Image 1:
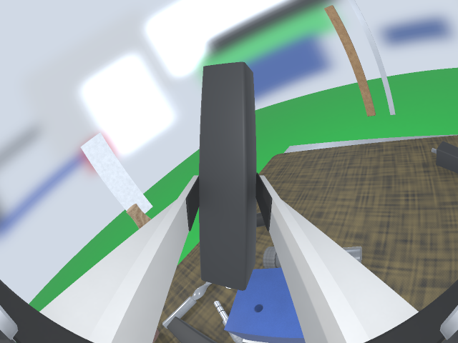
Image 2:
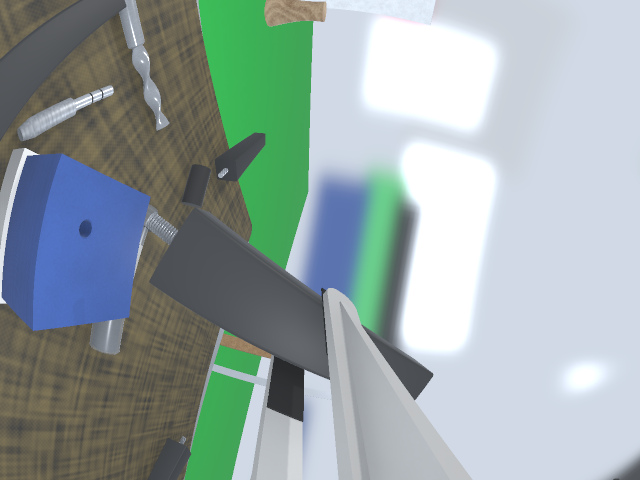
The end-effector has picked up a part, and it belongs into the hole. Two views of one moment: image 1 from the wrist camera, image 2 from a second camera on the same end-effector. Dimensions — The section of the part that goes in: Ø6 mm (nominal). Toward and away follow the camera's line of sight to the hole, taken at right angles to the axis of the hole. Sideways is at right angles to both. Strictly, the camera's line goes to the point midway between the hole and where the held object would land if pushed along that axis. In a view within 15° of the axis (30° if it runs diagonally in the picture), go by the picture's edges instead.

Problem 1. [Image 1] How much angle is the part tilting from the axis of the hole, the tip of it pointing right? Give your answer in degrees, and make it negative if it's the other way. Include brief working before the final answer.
Tip at (229, 285)
50 mm back along its center line: (229, 217)
If it were straight, that would be at (179, 235)
The difference has a component of 48.8 px right
At about 2.03 px/mm, that's 48.8 / 2.03 = 24.0 mm
Its rear end leans asin(24.0 / 50) = 29° that way, so its tip points left
Final answer: -29
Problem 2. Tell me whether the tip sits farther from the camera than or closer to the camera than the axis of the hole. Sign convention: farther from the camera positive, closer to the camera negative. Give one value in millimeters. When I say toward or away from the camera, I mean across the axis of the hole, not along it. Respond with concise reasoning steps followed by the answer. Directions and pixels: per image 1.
Image 1: tip at (229, 285), hole at (258, 308)
Image 2: tip at (150, 219), hole at (86, 229)
Let g be the gap along the axis, d the offset away from image 1's camera, and s the offset to the right in image 1
s ≈ -1.0 mm
In image 1 it looks 23.2 mm out along the axis: 0.51 g + 0.86 d + 0.01 s = 23.2
In image 2 it looks -8.6 mm across the axis (down is positive): -0.87 d + 0.5 s = -8.6
Solving: g = 29.8 mm, d = 9.3 mm
Final answer: 9.3
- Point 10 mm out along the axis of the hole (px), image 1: (252, 303)
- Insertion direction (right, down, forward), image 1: [0.48, 0.80, 0.36]
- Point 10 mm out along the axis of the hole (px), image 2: (100, 233)
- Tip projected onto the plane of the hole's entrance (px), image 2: (98, 209)
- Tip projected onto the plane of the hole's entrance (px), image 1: (249, 302)
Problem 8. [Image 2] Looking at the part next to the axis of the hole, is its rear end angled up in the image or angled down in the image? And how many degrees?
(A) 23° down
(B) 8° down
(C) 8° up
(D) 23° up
A
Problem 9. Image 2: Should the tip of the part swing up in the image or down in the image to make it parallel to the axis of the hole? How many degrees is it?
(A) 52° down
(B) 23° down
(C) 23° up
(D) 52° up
B
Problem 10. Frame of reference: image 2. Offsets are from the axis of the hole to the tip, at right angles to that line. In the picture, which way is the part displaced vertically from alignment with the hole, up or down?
Up
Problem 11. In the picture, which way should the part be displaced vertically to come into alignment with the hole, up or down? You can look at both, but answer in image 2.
Down
